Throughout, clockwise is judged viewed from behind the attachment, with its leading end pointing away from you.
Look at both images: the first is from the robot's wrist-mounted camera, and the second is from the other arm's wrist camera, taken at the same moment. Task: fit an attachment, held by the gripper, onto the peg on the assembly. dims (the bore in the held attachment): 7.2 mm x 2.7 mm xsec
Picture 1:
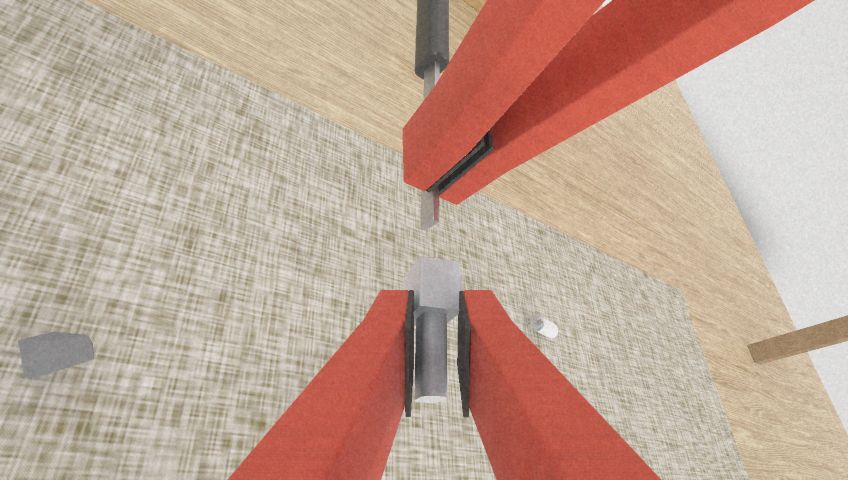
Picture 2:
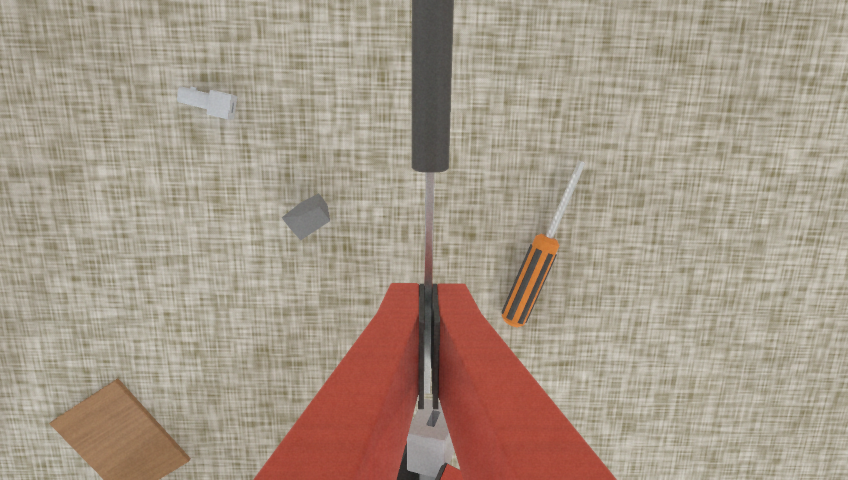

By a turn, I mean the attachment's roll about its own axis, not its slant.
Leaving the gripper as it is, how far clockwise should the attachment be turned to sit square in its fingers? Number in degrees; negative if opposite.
-19.0
